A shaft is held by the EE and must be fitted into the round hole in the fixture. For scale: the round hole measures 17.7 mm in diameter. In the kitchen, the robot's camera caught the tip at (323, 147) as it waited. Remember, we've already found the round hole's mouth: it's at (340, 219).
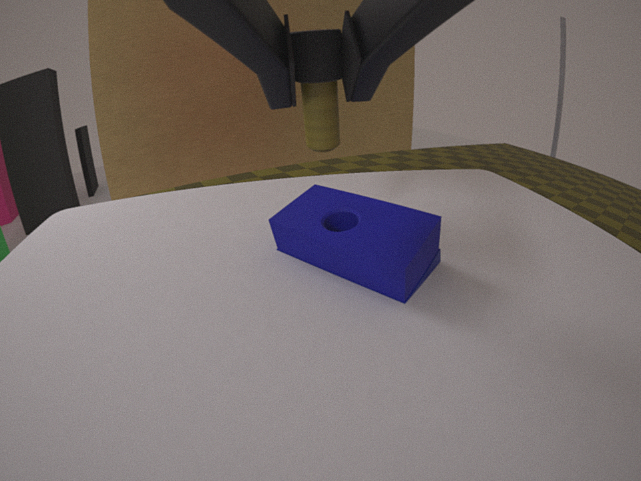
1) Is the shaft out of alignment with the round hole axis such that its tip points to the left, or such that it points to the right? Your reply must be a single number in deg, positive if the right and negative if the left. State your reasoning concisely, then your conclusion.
Tip at (323, 147)
50 mm back along its center line: (315, 35)
If it were straight, that would be at (302, 37)
The difference has a component of 13.0 px to the right
At about 2.54 px/mm, that's 13.0 / 2.54 = 5.1 mm
Its tail end leans asin(5.1 / 50) = 6° that way, so its tip points to the left
Answer: -6
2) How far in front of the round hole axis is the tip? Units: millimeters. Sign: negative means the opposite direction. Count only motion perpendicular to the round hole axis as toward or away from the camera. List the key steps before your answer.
Tip at (323, 147), round hole at (340, 219)
Gap along the axis ≈ 37.6 mm
Pushed straight in, it lands at (335, 215)
Its miss has a component of 4.5 px away from the viewer
Scale that way ≈ 1.12 px/mm
Offset = 4.5 / 1.12 = 4.0 mm
Answer: -4.0
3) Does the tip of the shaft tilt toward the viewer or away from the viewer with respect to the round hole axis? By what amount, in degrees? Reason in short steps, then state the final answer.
If it were straight, the shaft would be seen about 68° from end-on
It's seen about 68° from end-on
Its tail end leans 68 - 68 = 0°
Answer: 0°
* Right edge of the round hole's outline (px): (358, 216)
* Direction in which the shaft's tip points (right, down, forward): [0.07, 0.77, 0.63]
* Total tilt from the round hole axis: 6°
